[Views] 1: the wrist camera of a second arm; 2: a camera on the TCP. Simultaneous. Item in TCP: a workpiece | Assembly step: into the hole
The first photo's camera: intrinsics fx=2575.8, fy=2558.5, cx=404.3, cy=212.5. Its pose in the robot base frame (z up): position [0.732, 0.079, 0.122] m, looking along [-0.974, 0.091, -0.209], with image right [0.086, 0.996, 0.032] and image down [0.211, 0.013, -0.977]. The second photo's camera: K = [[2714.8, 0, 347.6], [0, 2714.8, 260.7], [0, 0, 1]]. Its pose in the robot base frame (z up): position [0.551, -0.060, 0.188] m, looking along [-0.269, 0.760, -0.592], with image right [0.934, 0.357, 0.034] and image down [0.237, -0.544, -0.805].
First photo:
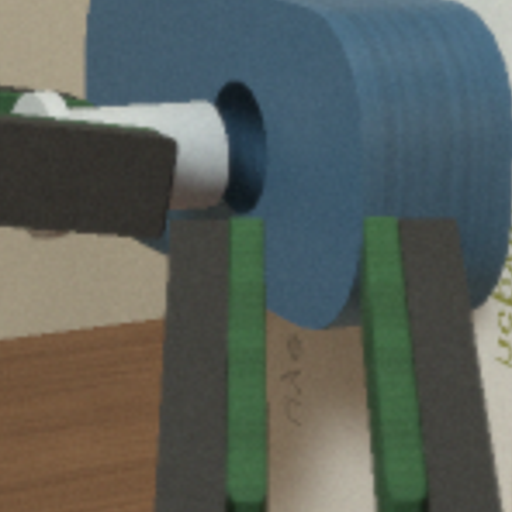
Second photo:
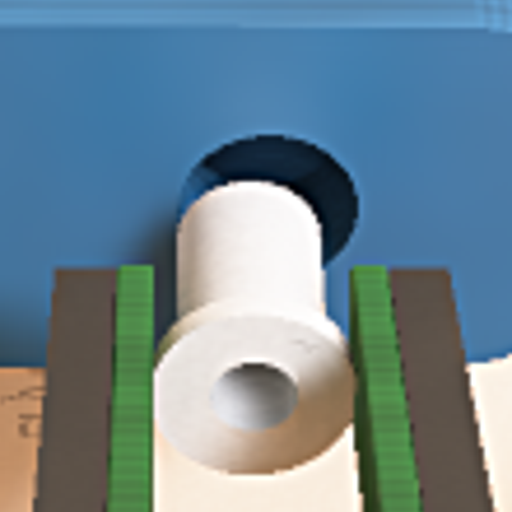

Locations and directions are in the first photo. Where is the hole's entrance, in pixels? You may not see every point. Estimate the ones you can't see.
(238, 147)
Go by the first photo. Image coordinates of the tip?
(206, 154)
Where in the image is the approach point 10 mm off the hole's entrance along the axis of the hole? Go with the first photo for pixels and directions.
(139, 153)
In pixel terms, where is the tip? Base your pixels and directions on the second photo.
(248, 240)
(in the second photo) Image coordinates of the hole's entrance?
(268, 210)
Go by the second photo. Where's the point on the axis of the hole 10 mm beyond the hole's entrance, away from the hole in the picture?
(272, 295)
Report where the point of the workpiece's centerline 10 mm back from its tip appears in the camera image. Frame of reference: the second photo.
(251, 328)
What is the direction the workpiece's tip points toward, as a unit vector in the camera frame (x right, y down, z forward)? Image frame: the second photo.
[-0.05, -0.59, 0.80]
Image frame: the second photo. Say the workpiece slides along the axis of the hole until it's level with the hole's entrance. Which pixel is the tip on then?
(248, 219)
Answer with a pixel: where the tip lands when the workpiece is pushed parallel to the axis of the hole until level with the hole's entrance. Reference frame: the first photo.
(231, 152)
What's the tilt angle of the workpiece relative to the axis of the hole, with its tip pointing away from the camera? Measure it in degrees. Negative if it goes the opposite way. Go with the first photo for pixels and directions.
0
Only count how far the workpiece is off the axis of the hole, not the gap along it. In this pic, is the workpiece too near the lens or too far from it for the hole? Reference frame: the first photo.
Too far
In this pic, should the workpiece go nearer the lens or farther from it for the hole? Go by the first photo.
Nearer
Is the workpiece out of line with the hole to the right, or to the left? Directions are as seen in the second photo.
left
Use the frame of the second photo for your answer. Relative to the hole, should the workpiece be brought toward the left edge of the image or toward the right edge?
It should be brought toward the right edge.
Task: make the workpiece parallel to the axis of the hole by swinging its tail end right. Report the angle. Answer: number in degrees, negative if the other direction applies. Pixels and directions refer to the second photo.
0
